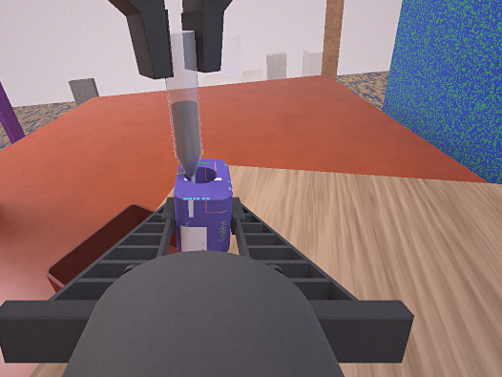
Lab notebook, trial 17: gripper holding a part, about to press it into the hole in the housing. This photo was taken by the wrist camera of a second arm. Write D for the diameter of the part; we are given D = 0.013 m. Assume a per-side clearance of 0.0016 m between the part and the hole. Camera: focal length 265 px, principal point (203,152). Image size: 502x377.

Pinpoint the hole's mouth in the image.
(200,174)
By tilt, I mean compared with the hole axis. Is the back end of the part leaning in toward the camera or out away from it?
toward
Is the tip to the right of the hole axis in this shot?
no
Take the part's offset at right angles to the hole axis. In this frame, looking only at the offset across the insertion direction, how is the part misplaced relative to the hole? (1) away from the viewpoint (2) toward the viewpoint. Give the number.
2
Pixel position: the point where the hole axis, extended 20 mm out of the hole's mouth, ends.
(200,137)
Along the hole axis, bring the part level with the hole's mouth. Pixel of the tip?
(191,176)
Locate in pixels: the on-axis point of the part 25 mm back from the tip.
(186,128)
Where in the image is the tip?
(191,175)
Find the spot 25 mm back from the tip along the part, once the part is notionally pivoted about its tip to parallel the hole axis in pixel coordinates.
(189,127)
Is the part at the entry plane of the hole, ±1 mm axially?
yes
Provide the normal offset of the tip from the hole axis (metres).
0.0052 m
